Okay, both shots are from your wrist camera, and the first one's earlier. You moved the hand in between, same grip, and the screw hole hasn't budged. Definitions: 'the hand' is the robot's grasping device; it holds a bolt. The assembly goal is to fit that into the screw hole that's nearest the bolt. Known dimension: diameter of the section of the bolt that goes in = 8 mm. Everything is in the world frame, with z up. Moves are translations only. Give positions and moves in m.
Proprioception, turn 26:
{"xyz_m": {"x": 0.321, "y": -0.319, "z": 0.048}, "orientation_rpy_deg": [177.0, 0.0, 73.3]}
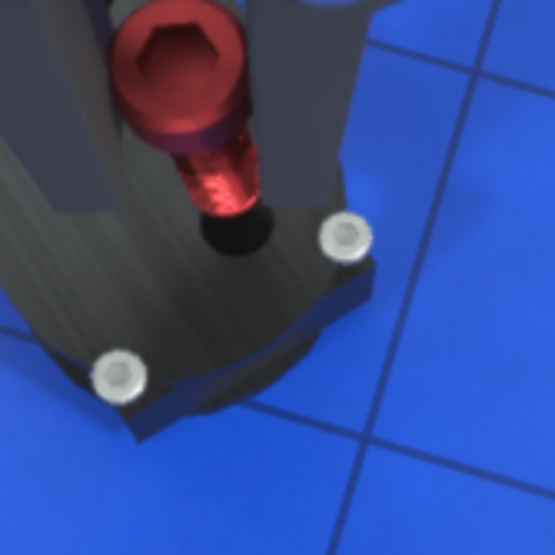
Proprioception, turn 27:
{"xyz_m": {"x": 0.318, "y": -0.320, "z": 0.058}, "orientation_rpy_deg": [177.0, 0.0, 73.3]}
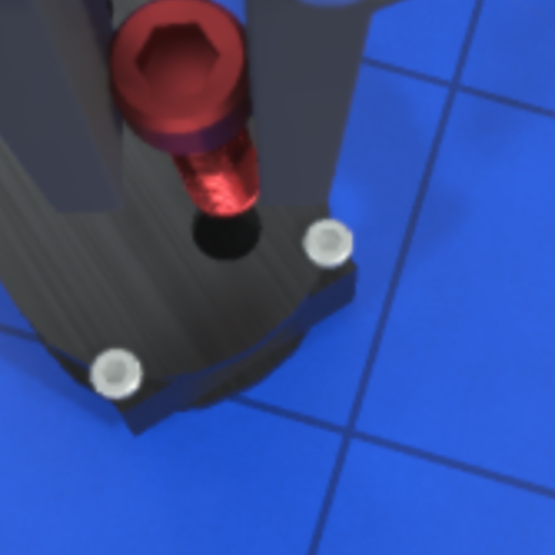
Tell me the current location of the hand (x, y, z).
{"x": 0.318, "y": -0.320, "z": 0.058}
